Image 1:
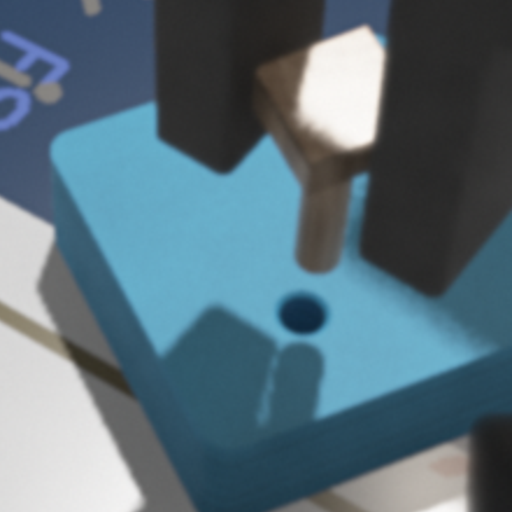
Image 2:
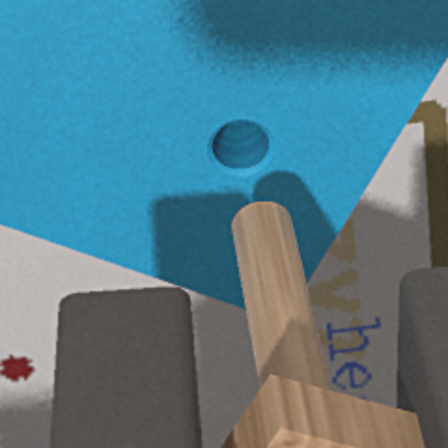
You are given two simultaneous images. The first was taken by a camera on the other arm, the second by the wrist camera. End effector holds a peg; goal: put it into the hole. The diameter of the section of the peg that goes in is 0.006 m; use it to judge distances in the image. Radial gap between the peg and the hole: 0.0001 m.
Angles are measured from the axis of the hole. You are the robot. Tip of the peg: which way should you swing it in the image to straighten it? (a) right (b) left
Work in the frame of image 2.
a

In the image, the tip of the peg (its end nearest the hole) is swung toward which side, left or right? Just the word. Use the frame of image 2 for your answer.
left

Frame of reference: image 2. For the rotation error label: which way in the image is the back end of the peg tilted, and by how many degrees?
Right, 2°

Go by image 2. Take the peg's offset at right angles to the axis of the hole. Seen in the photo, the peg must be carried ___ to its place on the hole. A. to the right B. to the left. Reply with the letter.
B

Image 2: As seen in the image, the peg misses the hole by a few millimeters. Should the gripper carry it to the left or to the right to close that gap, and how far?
To the left, 1.0 mm

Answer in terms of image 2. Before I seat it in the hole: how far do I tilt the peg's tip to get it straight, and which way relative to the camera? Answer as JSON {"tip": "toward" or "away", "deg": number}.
{"tip": "away", "deg": 5}

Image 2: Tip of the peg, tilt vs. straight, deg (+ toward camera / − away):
5°
